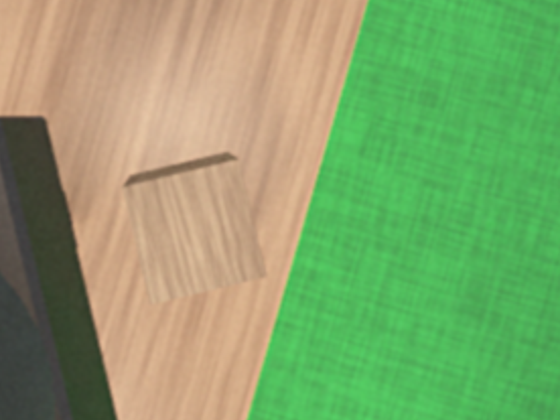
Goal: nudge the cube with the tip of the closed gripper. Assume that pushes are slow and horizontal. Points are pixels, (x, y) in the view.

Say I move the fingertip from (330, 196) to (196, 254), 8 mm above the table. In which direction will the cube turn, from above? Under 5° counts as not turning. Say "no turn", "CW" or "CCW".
CW
